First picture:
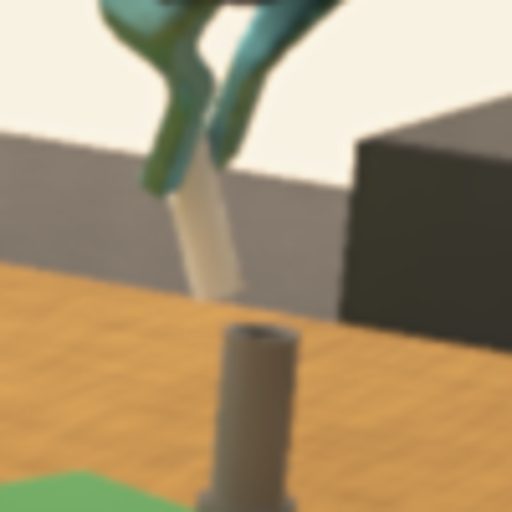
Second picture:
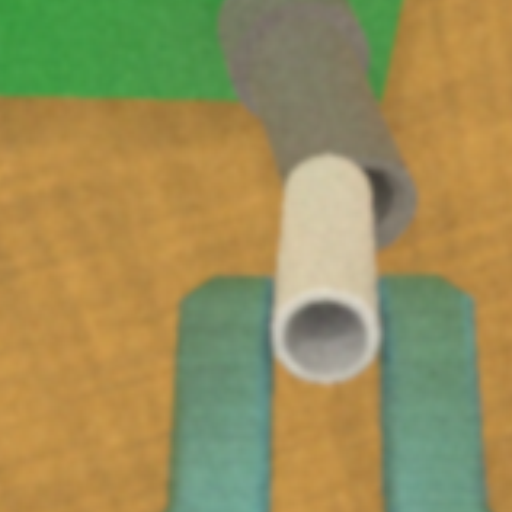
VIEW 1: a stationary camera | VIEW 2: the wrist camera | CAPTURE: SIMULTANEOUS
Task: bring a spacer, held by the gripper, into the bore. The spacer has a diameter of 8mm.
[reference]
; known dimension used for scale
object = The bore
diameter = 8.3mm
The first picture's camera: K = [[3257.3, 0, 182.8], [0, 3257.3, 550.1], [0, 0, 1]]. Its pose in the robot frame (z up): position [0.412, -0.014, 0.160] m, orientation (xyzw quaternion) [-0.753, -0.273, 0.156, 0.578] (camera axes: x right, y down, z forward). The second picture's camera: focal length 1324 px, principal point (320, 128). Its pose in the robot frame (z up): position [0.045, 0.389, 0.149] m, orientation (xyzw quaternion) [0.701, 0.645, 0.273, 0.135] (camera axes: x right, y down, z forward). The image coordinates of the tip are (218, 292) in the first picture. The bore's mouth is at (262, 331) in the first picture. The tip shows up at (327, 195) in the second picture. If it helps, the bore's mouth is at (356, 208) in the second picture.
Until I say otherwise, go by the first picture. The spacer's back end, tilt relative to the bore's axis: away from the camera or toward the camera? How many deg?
toward, 2.5 degrees
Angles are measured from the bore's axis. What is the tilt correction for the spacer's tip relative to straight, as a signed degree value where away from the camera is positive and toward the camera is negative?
-2.5°
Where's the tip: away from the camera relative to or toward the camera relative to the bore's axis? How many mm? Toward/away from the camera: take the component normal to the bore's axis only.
away, 0.2 mm
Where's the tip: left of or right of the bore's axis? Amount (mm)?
left, 7.5 mm
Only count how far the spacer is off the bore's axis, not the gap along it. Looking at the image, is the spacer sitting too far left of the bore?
Yes
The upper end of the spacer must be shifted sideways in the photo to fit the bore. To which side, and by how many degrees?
Right, 18.0°
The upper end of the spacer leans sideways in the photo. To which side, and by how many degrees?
Left, 18.0°
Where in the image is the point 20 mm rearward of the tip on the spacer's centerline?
(189, 173)
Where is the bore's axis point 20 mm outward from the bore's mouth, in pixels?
(273, 208)
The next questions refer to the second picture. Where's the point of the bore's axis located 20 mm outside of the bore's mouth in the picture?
(409, 343)
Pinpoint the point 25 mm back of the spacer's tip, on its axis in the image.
(325, 326)
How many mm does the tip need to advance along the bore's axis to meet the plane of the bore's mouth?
5.6 mm
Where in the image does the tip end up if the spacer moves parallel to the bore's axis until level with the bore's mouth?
(315, 161)
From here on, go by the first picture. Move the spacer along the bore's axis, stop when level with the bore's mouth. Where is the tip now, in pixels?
(215, 326)
